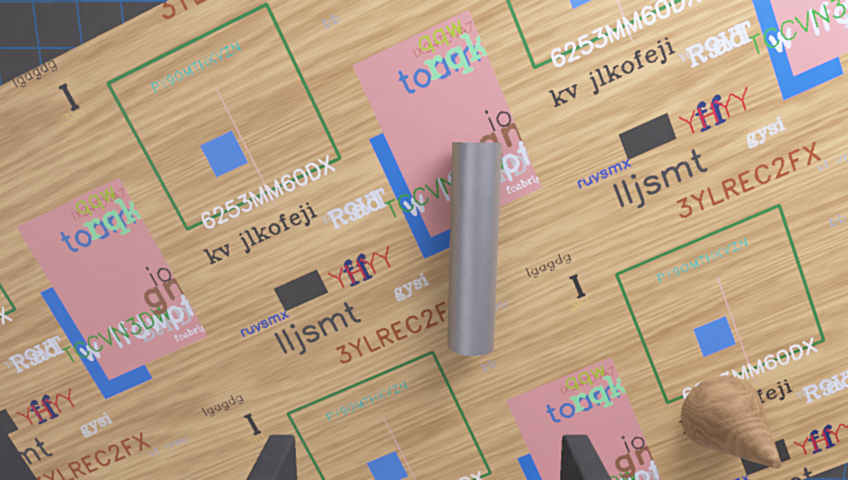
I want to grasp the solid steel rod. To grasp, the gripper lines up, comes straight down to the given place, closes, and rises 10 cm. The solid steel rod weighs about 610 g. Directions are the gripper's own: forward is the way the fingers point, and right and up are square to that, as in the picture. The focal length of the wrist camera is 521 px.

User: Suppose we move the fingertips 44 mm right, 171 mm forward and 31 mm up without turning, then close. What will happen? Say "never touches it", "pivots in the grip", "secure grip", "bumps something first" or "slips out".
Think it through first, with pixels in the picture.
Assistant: Open fingertips: (439, 244) and (564, 244)
Their height above the table: 14 mm
Way in: clear.
The fingers overlap it by 15 mm from their tips.
Width at the pads: 28 mm
Once gripped, the pads press on it head-on.
Weight: about 610 g
Center of mass: (473, 248), 2 mm horizontally from the middle of where it's gripped
The pads can hold that.
Answer: secure grip
